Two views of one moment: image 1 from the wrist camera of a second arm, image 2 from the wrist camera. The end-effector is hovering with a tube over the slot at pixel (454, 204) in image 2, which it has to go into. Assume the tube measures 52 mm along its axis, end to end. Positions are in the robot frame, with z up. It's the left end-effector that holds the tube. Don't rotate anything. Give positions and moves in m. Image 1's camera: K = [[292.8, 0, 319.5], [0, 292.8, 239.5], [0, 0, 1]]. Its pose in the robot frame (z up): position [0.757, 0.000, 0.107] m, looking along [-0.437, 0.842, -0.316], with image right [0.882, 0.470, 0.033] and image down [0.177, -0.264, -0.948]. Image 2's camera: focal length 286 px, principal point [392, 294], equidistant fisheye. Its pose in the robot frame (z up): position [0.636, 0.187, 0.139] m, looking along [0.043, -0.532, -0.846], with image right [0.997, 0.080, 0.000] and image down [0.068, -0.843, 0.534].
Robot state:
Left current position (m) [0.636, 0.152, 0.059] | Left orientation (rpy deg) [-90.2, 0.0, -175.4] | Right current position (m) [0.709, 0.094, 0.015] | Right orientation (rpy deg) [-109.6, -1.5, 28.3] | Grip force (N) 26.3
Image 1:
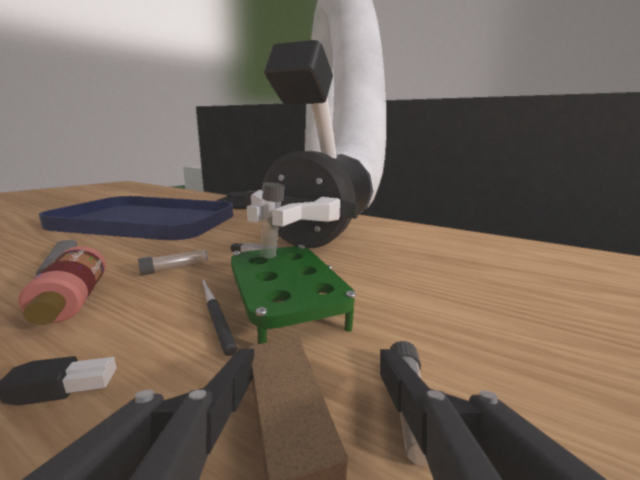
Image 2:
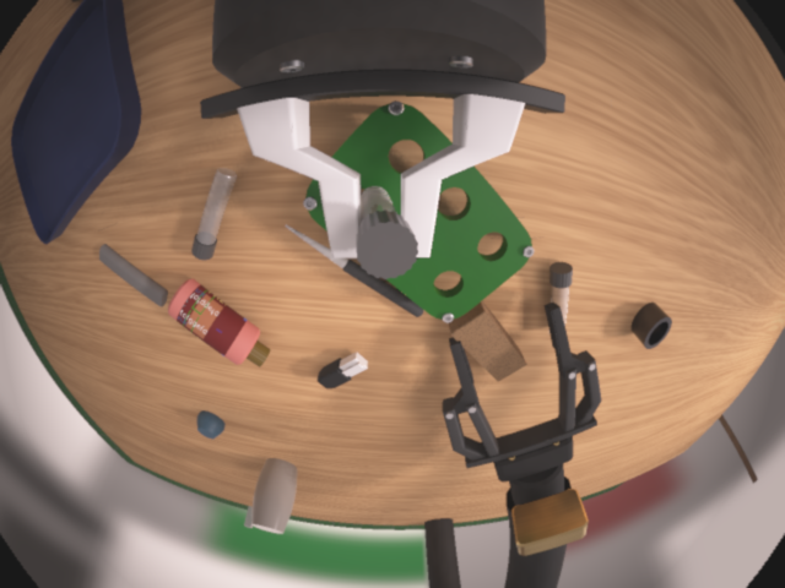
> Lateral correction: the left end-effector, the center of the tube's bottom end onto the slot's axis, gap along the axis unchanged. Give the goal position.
[0.669, 0.152, 0.059]
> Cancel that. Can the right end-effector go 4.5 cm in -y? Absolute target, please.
[0.709, 0.049, 0.015]
